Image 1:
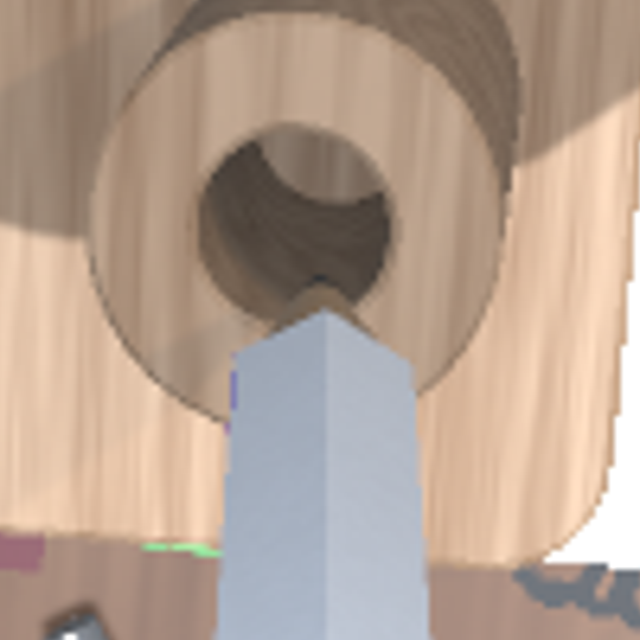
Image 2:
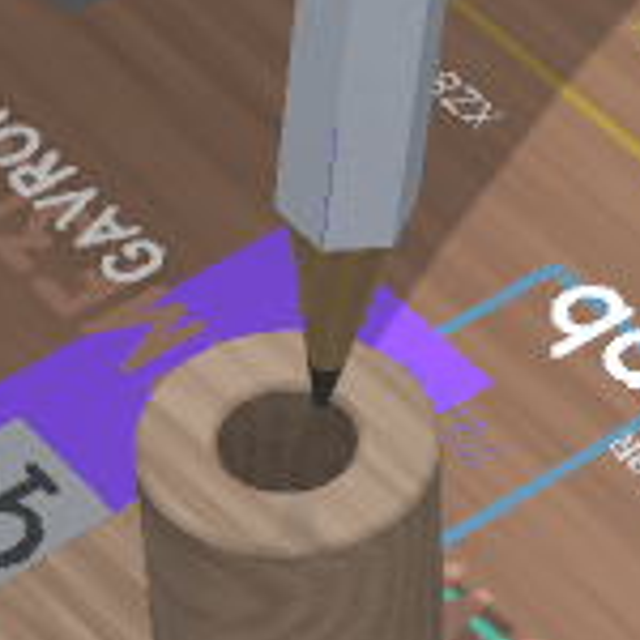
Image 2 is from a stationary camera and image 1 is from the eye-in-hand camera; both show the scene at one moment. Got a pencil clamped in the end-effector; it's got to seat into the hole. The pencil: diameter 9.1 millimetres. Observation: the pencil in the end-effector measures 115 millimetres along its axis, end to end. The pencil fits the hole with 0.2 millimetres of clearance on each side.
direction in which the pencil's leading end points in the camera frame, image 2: [-0.11, 0.63, 0.77]
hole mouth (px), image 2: [286, 436]
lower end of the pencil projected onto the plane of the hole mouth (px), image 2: [322, 438]
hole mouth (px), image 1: [292, 231]
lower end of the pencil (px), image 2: [320, 403]

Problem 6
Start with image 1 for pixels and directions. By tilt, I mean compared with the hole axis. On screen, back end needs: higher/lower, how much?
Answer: Higher, 6°

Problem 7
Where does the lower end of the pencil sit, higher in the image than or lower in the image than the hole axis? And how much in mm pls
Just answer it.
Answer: 2 mm lower

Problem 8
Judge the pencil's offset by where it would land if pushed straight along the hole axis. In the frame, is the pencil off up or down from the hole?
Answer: down
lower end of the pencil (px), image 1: [319, 283]
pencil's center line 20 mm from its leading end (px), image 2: [348, 187]
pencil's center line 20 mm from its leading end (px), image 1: [319, 420]
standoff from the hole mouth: 3 mm
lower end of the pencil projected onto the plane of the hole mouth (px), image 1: [324, 269]

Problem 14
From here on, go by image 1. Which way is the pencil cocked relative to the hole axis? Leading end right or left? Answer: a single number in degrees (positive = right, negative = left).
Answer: -4
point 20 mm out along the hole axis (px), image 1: [259, 314]
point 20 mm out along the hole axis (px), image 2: [273, 218]
